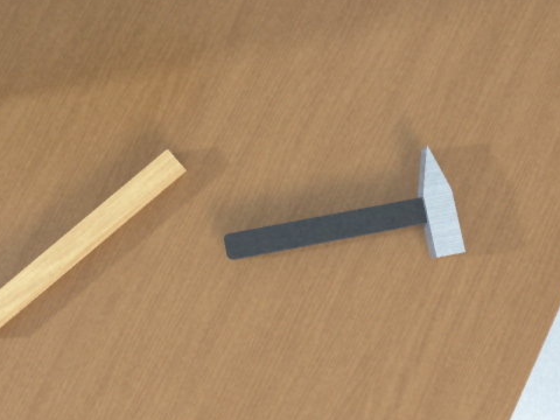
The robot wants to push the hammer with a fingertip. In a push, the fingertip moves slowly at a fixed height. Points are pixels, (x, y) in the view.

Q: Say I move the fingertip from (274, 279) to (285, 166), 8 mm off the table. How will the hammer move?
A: It slides, and turns clockwise by about 35° (seen from above).
